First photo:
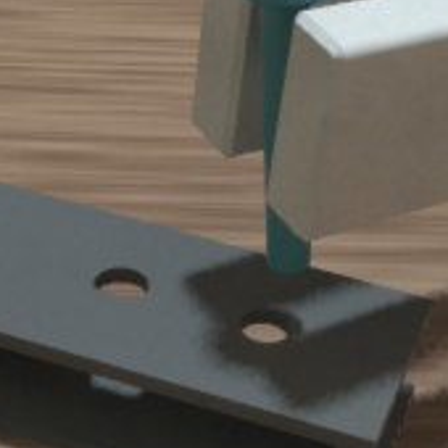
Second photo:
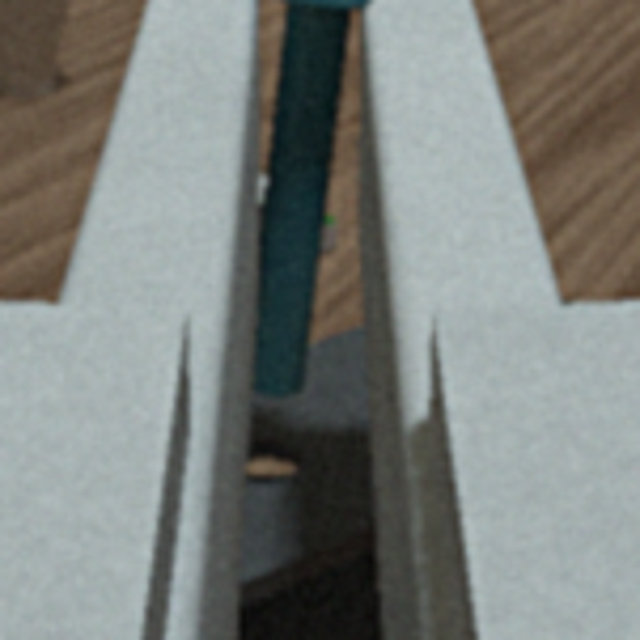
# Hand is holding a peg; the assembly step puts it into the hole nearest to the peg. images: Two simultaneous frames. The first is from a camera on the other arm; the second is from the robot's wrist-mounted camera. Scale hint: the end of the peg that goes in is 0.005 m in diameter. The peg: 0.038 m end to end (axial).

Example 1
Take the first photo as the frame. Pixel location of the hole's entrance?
(265, 325)

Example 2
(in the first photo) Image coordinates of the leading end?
(288, 260)

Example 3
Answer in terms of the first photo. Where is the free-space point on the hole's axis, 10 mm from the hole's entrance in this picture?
(272, 256)

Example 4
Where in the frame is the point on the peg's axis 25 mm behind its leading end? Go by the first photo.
(286, 55)

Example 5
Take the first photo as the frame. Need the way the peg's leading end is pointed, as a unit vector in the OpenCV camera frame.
[0.02, 0.70, 0.72]

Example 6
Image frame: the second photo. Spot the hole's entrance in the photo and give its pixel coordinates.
(267, 456)

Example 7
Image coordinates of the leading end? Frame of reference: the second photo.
(272, 383)

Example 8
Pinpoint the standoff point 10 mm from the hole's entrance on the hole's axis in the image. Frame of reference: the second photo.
(271, 353)

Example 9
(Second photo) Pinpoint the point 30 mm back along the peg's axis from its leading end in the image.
(317, 22)

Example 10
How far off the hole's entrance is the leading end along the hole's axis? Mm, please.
8.5 mm

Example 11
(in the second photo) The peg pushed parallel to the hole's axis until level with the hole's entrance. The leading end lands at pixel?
(268, 472)

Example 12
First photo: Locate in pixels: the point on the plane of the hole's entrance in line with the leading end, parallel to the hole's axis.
(282, 318)

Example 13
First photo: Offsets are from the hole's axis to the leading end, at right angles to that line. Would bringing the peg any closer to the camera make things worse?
No

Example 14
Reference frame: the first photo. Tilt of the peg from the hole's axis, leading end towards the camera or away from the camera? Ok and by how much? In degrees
towards, 1 degree

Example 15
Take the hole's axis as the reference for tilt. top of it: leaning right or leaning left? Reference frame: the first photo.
left

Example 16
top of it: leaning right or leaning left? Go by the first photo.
left

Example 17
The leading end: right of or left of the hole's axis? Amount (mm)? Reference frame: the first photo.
right, 1.9 mm

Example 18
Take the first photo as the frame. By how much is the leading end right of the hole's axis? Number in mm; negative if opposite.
+1.9

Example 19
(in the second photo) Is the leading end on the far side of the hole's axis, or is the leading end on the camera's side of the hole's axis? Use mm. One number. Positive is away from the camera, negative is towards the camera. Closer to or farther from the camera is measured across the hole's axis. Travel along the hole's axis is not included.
-2.5

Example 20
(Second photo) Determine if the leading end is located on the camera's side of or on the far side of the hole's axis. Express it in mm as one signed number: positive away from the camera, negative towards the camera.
-2.5
